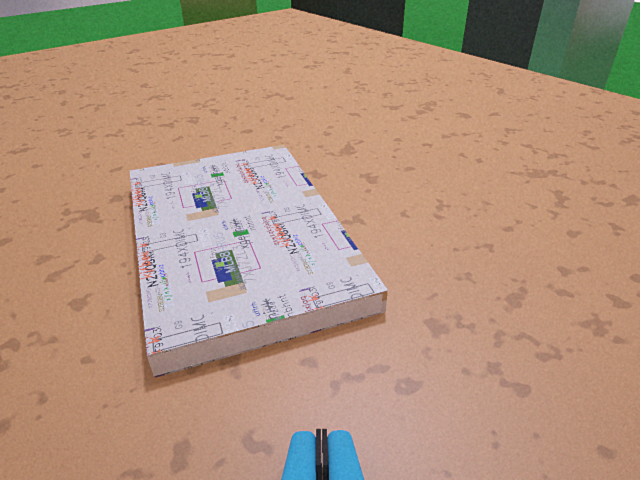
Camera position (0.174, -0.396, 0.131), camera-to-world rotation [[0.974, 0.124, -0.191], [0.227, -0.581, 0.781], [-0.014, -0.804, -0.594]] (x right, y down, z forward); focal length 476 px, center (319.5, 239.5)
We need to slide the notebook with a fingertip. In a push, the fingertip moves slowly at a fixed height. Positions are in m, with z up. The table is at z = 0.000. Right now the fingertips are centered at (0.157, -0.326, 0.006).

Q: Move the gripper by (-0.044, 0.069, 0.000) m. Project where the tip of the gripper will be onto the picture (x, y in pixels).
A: (254, 269)

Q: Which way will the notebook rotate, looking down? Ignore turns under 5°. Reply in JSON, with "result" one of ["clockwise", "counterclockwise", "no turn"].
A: {"result": "no turn"}
